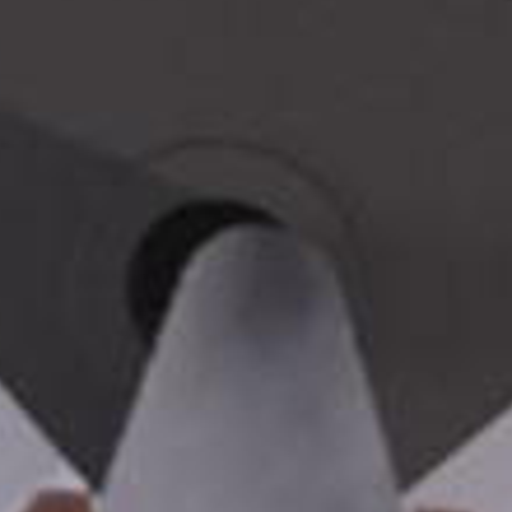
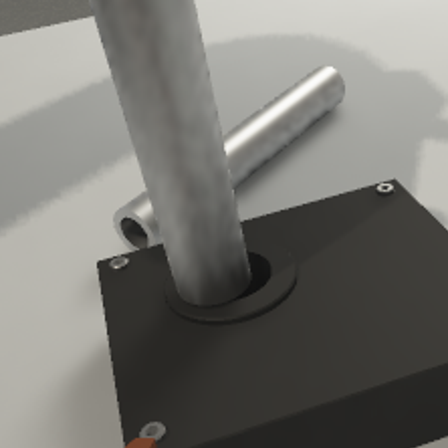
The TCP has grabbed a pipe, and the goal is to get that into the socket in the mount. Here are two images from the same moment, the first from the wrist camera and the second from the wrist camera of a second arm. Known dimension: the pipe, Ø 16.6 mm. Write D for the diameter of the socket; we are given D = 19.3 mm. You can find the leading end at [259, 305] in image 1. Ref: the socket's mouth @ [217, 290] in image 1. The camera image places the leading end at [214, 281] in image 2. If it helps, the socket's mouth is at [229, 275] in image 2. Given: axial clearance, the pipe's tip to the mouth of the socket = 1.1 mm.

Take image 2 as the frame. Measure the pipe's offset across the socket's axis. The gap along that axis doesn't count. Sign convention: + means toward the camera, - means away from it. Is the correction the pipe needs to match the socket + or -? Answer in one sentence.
The correction is -.
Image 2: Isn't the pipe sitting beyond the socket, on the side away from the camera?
No
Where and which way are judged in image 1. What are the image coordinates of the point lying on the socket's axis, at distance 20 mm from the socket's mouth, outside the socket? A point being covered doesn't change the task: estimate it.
[210, 321]
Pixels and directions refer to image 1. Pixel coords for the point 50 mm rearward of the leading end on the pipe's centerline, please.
[255, 409]
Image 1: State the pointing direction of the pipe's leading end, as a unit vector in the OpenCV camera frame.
[0.09, -0.08, 0.99]
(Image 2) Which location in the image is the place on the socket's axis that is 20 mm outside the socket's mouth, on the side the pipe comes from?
[211, 197]
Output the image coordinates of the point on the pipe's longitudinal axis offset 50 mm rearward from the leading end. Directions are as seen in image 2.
[154, 48]
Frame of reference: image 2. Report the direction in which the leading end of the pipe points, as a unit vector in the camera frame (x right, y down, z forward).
[0.13, 0.75, 0.65]
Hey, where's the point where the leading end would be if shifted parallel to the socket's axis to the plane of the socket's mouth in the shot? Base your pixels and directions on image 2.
[215, 285]
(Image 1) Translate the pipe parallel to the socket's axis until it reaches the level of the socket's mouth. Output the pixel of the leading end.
[259, 304]
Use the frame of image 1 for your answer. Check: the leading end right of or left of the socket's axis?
Right
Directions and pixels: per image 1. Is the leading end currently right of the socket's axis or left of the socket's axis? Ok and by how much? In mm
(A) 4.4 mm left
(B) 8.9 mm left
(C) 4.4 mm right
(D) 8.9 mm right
C
